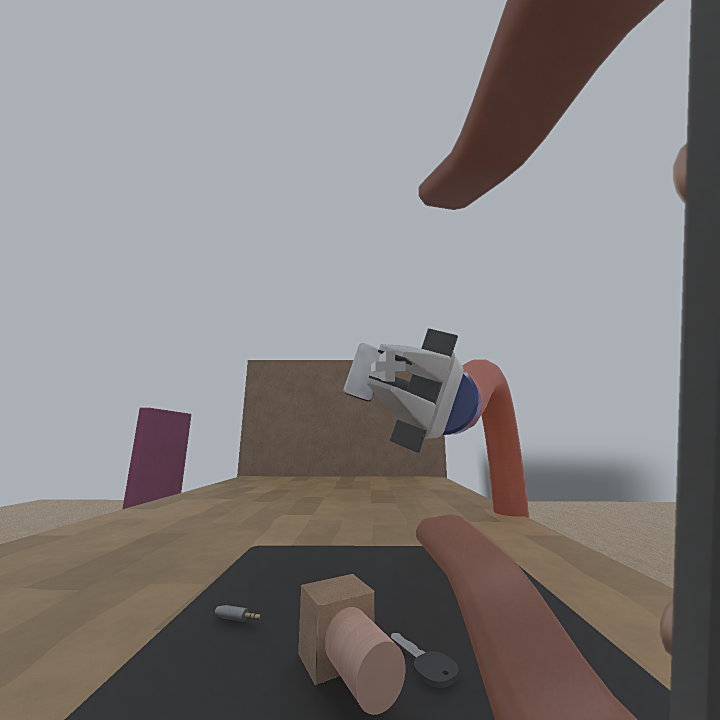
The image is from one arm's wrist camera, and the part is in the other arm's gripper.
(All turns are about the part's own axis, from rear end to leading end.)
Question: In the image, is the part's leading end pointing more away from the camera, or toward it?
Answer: toward
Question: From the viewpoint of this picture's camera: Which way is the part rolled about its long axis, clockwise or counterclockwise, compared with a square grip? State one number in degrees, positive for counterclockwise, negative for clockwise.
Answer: 19
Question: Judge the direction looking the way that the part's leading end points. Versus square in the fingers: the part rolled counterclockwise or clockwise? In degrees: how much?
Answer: clockwise, 19 degrees
